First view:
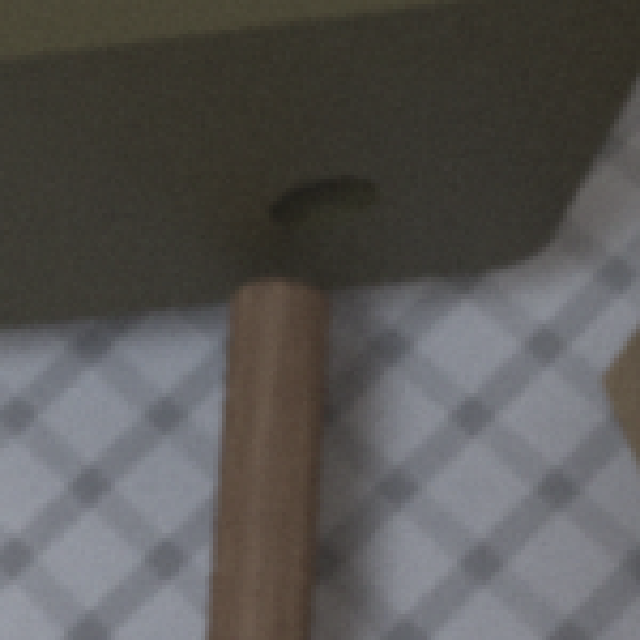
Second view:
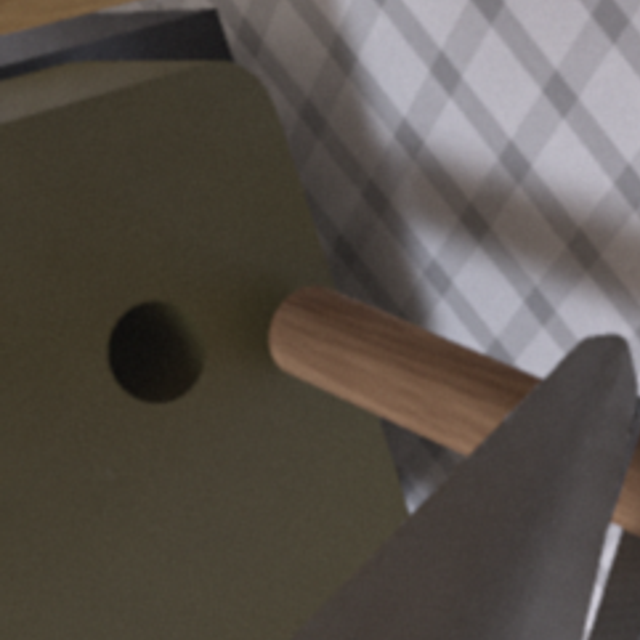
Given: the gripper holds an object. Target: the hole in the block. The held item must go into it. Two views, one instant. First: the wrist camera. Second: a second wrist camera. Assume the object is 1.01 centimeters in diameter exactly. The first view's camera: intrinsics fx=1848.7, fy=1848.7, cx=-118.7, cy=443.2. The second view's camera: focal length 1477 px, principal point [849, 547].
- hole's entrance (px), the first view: [324, 203]
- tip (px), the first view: [281, 293]
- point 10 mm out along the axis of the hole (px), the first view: [341, 299]
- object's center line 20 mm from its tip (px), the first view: [268, 478]
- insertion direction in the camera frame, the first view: [-0.08, -0.94, 0.33]
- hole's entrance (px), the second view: [158, 352]
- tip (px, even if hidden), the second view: [303, 328]
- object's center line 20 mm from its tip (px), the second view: [432, 385]
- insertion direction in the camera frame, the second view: [-0.81, -0.18, 0.55]
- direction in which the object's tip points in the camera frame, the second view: [-0.82, -0.36, 0.44]
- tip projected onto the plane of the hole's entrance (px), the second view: [289, 326]
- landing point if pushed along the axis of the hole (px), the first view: [277, 271]

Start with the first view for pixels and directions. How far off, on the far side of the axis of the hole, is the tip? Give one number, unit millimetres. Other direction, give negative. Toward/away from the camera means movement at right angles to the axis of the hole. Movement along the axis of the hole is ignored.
+14

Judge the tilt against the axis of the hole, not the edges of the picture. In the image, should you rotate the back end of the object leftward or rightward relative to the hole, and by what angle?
Rightward, 12°

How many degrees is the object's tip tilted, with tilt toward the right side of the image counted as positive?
12°

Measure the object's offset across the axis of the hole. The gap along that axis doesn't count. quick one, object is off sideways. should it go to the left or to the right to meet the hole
to the right

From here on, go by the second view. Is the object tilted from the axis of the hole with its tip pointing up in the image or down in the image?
up
